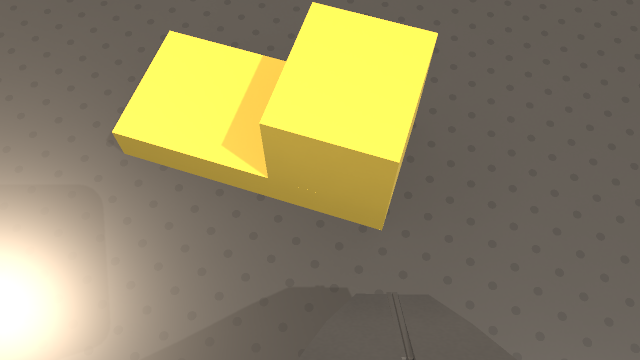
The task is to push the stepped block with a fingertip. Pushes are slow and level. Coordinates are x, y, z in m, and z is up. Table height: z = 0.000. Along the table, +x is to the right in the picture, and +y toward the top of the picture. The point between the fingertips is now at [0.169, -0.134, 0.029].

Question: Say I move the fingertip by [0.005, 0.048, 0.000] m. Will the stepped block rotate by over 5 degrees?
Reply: Yes
